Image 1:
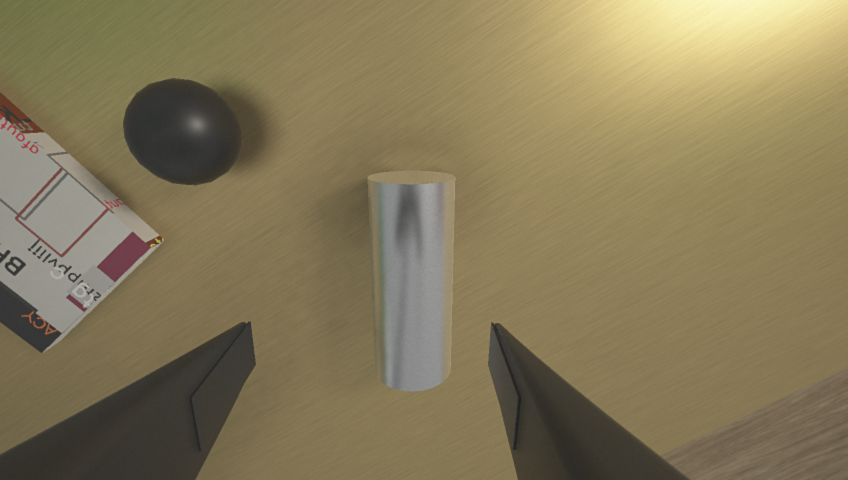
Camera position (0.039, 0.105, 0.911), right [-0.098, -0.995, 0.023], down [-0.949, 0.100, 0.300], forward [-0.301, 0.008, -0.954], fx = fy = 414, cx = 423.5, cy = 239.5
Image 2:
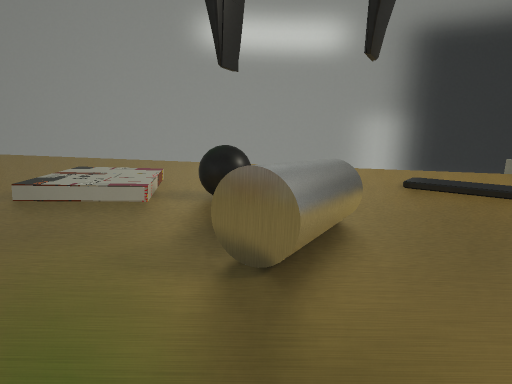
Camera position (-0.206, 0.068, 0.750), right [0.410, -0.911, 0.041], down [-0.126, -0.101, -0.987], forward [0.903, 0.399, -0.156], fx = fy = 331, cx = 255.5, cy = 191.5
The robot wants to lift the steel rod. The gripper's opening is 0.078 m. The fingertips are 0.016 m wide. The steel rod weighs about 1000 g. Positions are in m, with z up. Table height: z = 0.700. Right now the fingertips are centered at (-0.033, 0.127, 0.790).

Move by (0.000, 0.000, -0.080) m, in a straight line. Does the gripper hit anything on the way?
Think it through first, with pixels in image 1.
Path of the gripper's tip: (372, 343) to (387, 260)
Height above the table: 0.090 m to 0.010 m
Nothing is in the way.
Answer: No.
